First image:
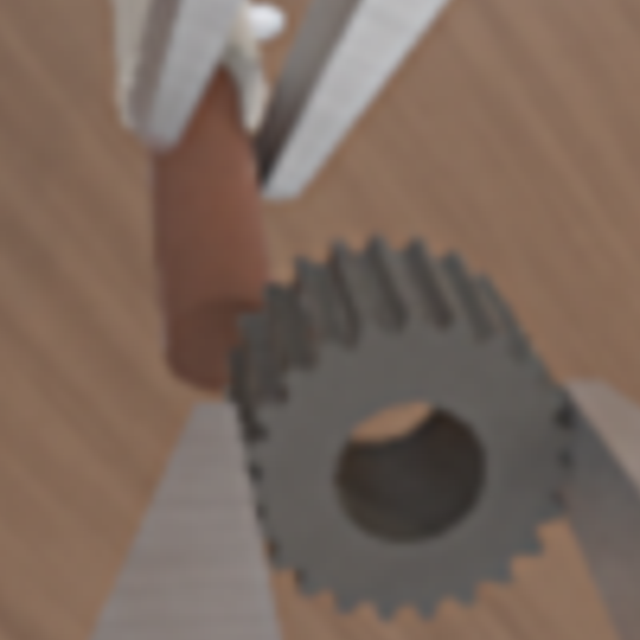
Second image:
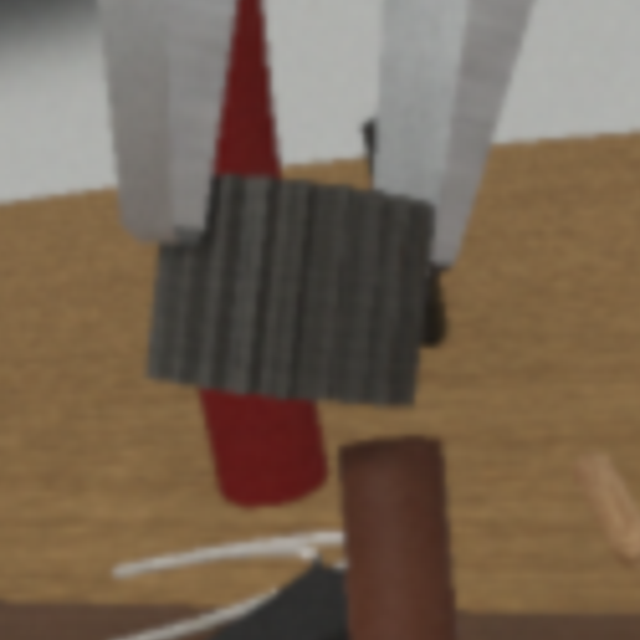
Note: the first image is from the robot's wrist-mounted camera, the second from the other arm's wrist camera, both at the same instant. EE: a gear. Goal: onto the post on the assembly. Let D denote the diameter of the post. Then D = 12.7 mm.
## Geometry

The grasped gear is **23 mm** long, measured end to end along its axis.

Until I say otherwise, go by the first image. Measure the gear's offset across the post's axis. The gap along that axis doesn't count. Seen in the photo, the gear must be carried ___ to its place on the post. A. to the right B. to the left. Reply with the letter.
B

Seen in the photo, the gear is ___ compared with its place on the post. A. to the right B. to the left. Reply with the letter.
A

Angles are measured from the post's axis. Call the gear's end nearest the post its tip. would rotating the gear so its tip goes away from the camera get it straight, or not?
no

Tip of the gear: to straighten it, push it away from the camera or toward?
Toward
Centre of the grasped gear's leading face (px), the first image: (375, 376)
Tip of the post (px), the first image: (222, 346)
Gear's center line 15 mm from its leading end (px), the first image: (398, 439)
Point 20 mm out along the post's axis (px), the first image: (239, 480)
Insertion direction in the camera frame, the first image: [-0.06, -0.57, 0.82]
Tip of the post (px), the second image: (389, 445)
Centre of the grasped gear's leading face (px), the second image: (279, 390)
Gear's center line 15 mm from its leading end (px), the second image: (293, 259)
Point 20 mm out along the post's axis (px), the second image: (376, 283)
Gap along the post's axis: 5.9 mm
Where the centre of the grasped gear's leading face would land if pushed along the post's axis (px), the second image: (283, 441)
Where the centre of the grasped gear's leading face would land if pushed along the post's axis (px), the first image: (367, 339)

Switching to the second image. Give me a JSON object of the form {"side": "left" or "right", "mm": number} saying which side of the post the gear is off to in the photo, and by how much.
{"side": "left", "mm": 12.3}

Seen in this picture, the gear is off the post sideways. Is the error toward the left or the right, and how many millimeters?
Toward the left, 12.3 mm
